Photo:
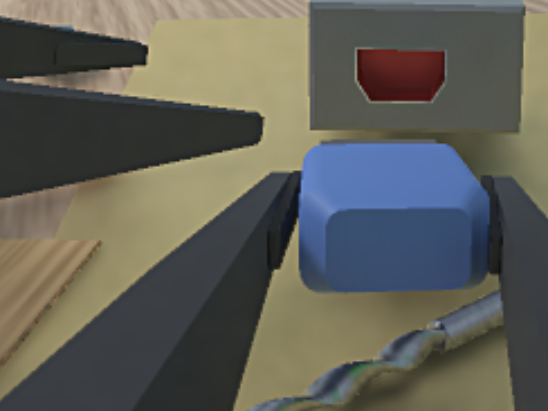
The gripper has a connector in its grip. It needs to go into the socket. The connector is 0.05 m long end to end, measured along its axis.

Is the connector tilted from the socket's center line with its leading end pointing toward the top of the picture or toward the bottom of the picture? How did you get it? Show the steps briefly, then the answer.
Leading end at (376, 172)
50 mm back along its center line: (398, 249)
If it were straight, that would be at (357, 291)
The difference has a component of 39.9 px toward the top of the picture
At about 6.3 px/mm, that's 39.9 / 6.3 = 6.3 mm
Its rear end leans asin(6.3 / 50) = 7° that way, so its leading end points toward the bottom of the picture
So: down
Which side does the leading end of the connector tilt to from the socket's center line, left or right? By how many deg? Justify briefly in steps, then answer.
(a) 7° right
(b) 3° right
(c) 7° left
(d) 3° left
Leading end at (376, 172)
50 mm back along its center line: (398, 249)
If it were straight, that would be at (357, 291)
The difference has a component of 41.4 px right
At about 6.81 px/mm, that's 41.4 / 6.81 = 6.1 mm
Its rear end leans asin(6.1 / 50) = 7° that way, so its leading end points left
So: c
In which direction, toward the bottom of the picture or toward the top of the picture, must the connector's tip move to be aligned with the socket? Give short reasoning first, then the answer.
Leading end at (376, 172), socket at (400, 75)
Gap along the axis ≈ 60.8 mm
Pushed straight in, it lands at (390, 92)
Its miss has a component of 17.1 px toward the bottom of the picture
Scale that way ≈ 3.65 px/mm
Offset = 17.1 / 3.65 = 4.7 mm
So: up
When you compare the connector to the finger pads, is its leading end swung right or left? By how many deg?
7° left
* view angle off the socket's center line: 14°
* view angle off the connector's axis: 13°
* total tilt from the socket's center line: 10°
